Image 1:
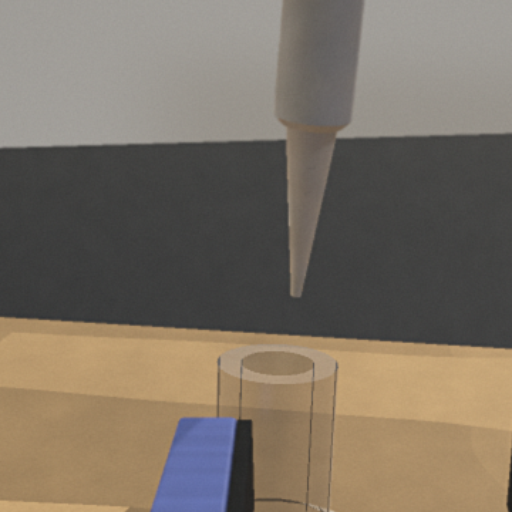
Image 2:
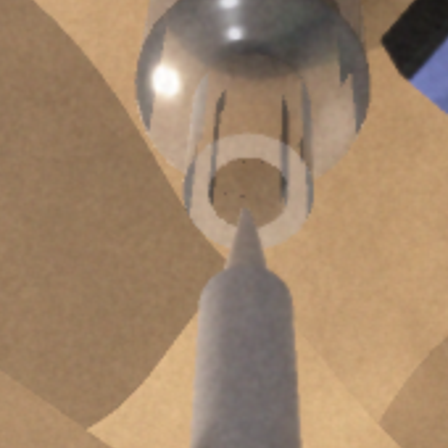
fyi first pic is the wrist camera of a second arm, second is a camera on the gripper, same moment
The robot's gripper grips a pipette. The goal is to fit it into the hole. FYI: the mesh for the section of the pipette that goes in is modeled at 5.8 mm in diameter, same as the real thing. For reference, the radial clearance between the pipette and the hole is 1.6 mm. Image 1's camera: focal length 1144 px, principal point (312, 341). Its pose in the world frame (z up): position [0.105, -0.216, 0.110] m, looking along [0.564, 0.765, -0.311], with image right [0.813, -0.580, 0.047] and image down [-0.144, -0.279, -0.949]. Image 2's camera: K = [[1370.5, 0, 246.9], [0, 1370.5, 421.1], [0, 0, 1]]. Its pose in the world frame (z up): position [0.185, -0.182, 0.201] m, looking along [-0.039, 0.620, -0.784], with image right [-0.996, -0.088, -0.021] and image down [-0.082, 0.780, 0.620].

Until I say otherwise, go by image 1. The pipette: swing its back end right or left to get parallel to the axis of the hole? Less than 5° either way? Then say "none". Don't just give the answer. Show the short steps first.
Tip at (296, 295)
30 mm back along its center line: (320, 37)
If it were straight, that would be at (307, 34)
The difference has a component of 12.6 px right
At about 9.13 px/mm, that's 12.6 / 9.13 = 1.4 mm
Its back end leans asin(1.4 / 30) = 3° that way, so its tip points left
Answer: none
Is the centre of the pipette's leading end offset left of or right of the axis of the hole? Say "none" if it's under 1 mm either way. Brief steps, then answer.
Tip at (296, 295), hole at (277, 363)
Gap along the axis ≈ 9.3 mm
Pushed straight in, it lands at (292, 369)
Its miss has a component of 15.3 px right
Scale that way ≈ 8.19 px/mm
Offset = 15.3 / 8.19 = 1.9 mm
Answer: Right
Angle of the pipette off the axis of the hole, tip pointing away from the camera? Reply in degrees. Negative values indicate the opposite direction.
5
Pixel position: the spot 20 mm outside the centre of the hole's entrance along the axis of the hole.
(284, 202)
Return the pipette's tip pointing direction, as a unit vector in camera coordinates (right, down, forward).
[-0.09, 0.92, 0.39]
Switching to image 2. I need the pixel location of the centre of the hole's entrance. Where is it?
(248, 193)
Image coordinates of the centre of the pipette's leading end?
(246, 212)
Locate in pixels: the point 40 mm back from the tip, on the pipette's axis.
(245, 414)
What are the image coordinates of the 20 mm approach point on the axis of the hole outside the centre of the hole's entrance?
(244, 289)
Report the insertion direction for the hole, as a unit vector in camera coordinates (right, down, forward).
[0.02, -0.62, 0.78]
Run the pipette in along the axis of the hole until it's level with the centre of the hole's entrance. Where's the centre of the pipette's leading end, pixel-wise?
(247, 171)
